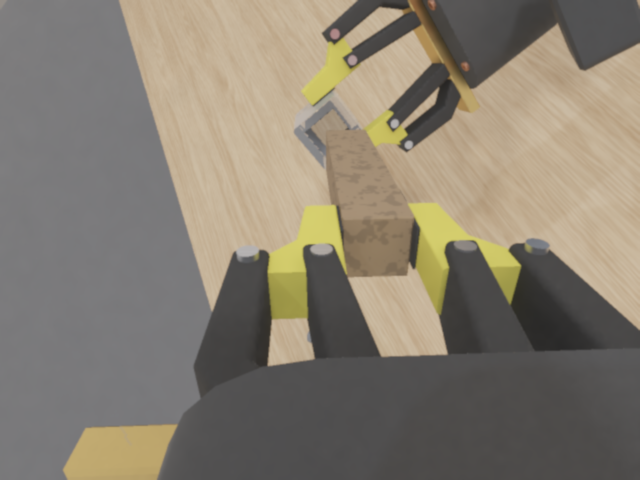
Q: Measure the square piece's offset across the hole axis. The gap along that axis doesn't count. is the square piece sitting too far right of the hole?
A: yes
